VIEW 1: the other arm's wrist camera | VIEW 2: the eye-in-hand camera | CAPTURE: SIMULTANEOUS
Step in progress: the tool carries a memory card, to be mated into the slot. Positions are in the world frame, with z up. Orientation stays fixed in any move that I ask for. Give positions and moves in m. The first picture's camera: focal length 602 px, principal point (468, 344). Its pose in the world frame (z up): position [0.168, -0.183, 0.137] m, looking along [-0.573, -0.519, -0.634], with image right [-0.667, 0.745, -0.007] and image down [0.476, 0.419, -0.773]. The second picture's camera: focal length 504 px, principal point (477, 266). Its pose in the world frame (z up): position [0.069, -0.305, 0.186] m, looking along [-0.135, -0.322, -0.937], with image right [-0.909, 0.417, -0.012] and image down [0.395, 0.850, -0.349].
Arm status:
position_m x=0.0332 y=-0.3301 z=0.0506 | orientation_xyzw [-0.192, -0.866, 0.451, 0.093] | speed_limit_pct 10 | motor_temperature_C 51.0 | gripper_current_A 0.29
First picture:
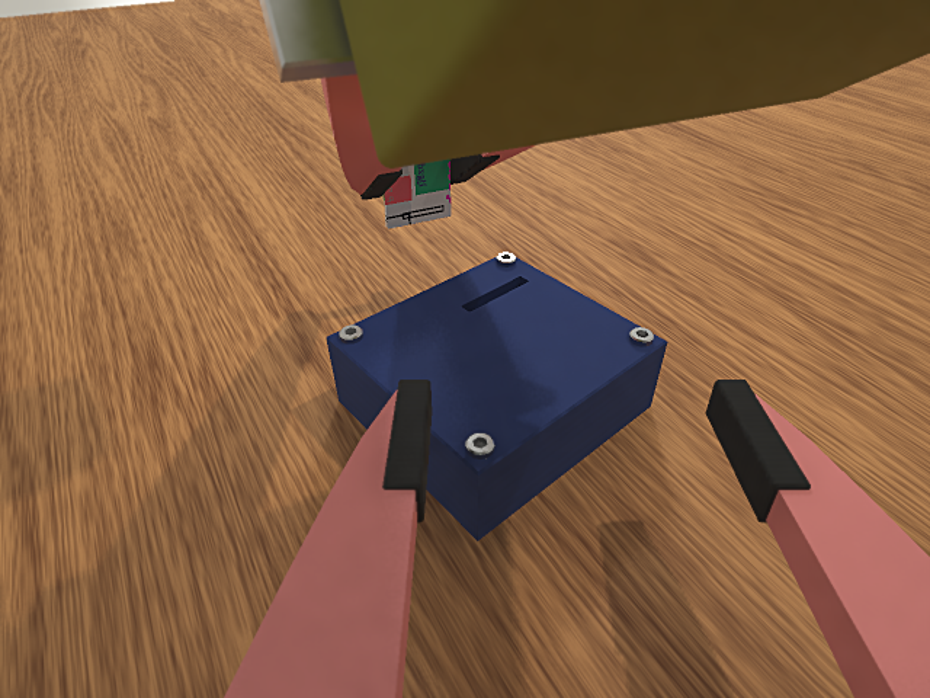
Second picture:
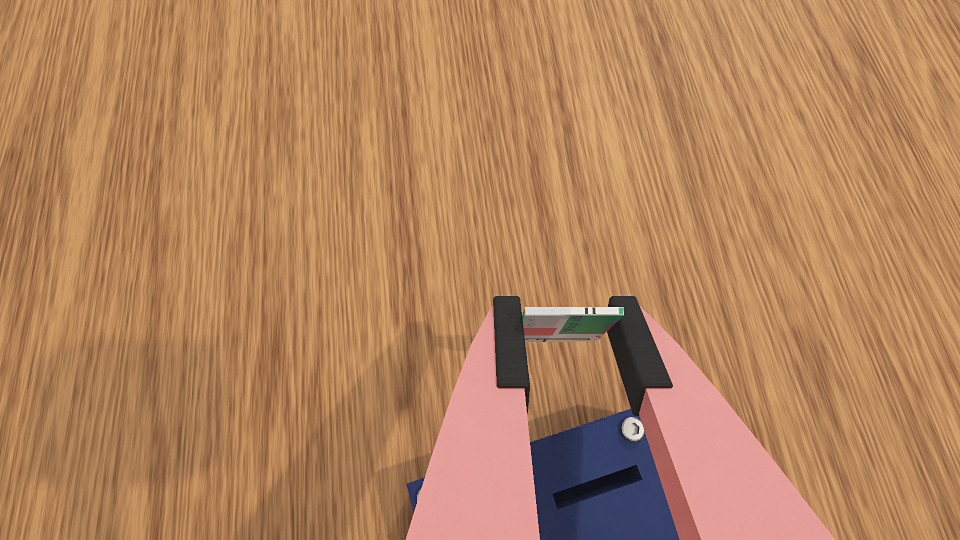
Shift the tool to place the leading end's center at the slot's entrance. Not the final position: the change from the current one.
x=0.0076 y=0.0423 z=-0.0079

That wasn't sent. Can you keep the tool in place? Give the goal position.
x=0.0332 y=-0.3301 z=0.0506

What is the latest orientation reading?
[-0.192, -0.866, 0.451, 0.093]
